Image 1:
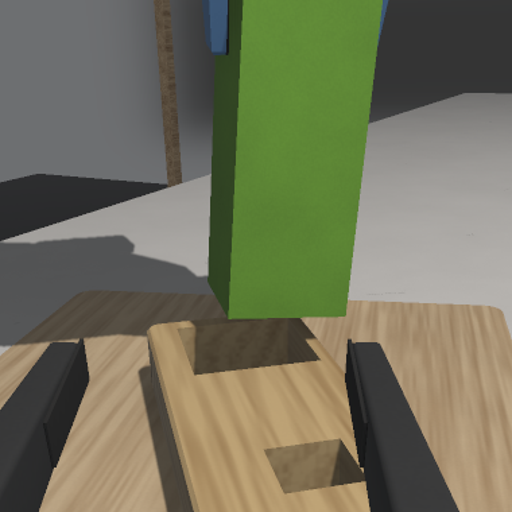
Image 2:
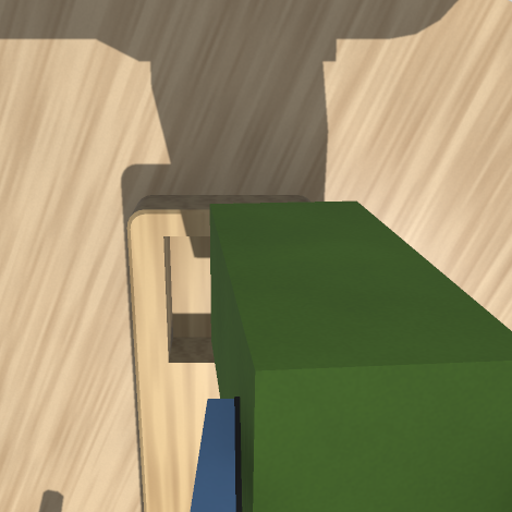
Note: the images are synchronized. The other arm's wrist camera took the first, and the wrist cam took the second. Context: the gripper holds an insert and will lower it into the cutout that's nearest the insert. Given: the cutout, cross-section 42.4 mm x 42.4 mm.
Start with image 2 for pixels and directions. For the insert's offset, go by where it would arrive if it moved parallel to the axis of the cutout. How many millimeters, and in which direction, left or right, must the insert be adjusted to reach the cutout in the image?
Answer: 15.2 mm, left

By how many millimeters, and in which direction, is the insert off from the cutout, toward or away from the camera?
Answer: 11.5 mm toward the camera

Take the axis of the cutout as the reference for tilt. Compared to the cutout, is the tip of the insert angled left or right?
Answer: Left.

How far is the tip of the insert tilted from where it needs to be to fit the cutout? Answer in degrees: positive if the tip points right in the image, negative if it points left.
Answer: -5°
